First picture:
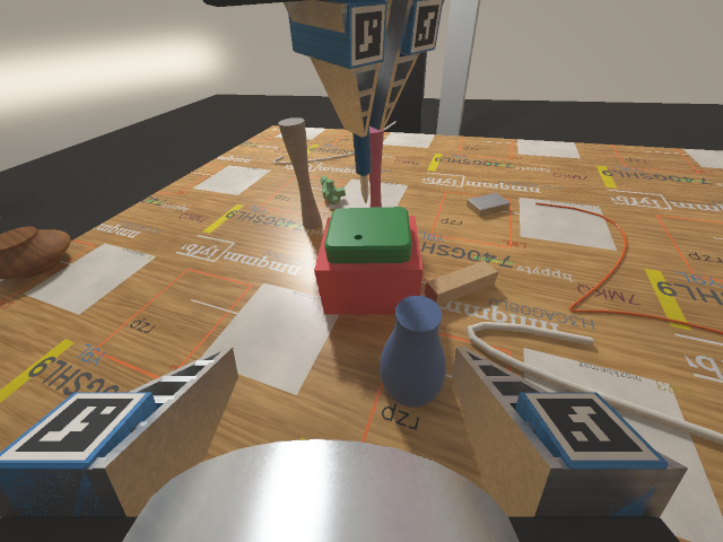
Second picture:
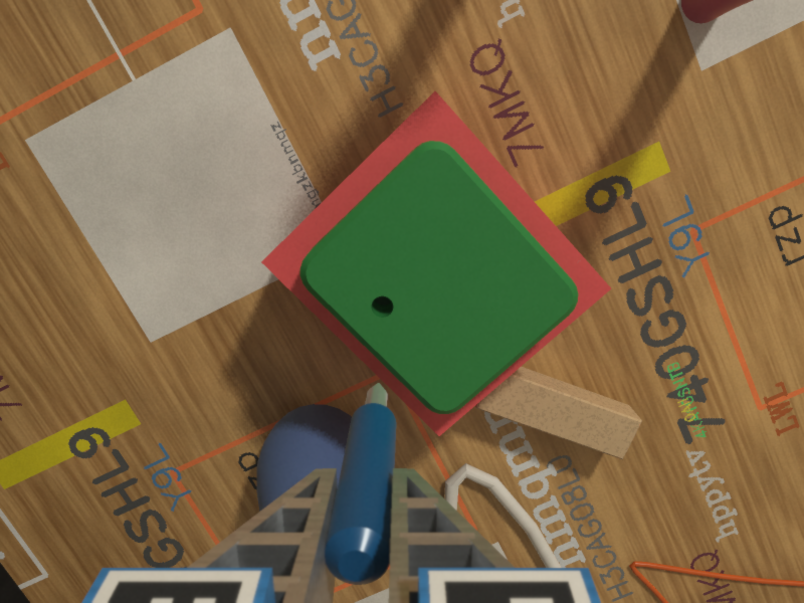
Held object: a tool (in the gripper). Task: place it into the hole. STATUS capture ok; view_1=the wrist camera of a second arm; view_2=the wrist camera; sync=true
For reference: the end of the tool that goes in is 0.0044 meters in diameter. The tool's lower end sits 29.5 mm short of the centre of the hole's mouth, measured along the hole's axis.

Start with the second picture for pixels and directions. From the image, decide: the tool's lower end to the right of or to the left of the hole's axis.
right
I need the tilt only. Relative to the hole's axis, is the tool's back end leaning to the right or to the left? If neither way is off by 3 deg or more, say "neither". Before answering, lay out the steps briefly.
Tip at (378, 384)
50 mm back along its center line: (362, 514)
If it were straight, that would be at (366, 514)
The difference has a component of 3.4 px to the left
At about 6.96 px/mm, that's 3.4 / 6.96 = 0.5 mm
Its back end leans asin(0.5 / 50) = 1° that way, so its tip points to the right
So: neither
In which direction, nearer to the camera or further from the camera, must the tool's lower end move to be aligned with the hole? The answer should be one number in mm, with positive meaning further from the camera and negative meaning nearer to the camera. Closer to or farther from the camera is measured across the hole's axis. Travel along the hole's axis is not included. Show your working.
The second picture: tip at (378, 384), hole at (382, 306)
The first picture: tip at (365, 203), hole at (358, 237)
Let g be the gap along the axis, d the offset away from the second picture's camera, and s the offset to the right in the second picture
s ≈ 1.0 mm
In the second picture it looks 17.0 mm out along the axis: 0.26 g + 0.97 d - 0.01 s = 17.0
In the first picture it looks 19.5 mm out along the axis: 0.81 g - 0.49 d + 0.33 s = 19.5
Solving: g = 29.5 mm, d = 9.6 mm
So: -9.6
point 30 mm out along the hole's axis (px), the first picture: (355, 197)
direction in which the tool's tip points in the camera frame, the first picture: [0.07, 0.73, 0.68]
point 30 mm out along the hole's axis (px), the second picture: (378, 342)
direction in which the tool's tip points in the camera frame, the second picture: [0.01, -0.25, 0.97]
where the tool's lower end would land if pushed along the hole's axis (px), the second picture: (382, 342)
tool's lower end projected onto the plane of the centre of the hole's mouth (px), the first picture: (368, 243)
